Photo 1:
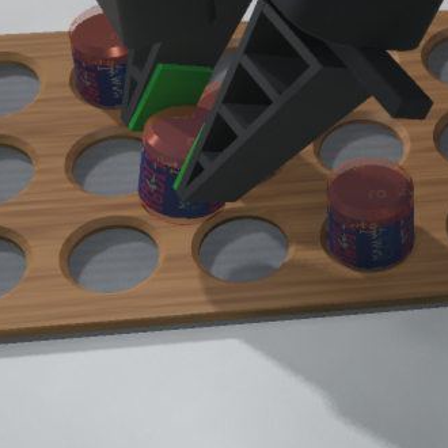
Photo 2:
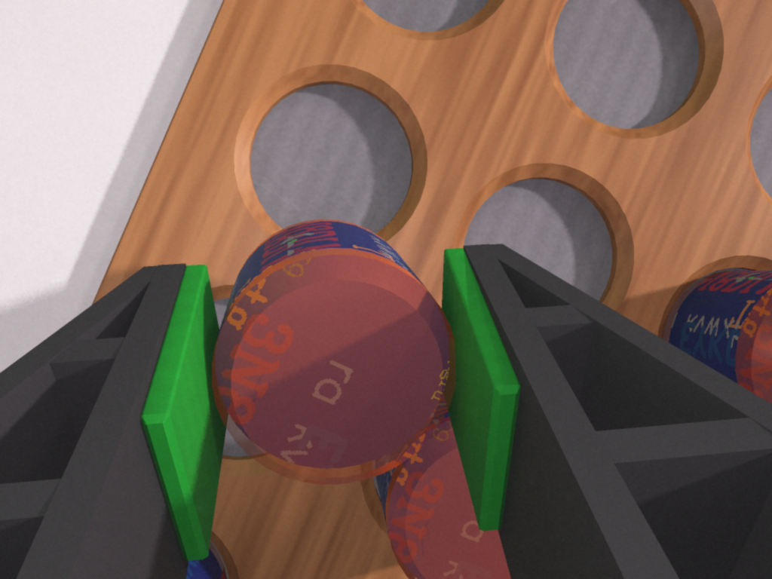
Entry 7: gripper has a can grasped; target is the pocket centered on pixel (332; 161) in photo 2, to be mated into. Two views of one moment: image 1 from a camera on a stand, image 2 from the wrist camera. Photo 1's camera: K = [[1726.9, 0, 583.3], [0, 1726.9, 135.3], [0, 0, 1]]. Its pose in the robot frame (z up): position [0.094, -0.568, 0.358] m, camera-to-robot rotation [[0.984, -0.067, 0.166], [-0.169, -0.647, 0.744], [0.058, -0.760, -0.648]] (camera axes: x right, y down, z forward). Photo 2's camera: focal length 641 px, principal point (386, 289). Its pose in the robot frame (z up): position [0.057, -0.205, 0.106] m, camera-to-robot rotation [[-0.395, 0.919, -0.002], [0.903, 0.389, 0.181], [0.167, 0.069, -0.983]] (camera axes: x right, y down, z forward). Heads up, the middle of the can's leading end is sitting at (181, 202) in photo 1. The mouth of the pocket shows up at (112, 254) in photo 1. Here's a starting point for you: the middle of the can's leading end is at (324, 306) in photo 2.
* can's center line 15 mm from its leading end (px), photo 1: (186, 160)
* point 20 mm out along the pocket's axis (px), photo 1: (103, 206)
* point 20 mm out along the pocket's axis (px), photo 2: (332, 135)
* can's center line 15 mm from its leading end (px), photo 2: (331, 343)
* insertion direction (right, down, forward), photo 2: [-0.09, -0.03, 1.00]
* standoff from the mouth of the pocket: 11.6 mm
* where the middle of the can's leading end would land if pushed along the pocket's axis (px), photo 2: (324, 301)
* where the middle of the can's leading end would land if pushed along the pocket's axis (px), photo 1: (185, 228)
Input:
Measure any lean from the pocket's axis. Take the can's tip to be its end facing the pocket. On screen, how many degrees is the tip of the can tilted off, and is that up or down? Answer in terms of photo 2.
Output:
13°, up
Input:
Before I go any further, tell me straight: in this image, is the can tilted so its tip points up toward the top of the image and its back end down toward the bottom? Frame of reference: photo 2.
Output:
Yes
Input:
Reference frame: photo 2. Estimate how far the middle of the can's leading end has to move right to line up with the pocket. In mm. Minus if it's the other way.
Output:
1.2
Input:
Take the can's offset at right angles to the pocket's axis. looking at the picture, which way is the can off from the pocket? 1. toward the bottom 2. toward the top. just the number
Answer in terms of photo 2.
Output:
1
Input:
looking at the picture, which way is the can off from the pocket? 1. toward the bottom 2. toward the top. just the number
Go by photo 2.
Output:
1
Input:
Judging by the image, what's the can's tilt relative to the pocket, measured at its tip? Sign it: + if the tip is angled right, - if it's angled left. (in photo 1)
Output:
-11°
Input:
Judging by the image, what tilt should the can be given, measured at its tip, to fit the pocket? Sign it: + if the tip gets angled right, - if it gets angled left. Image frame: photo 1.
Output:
11°
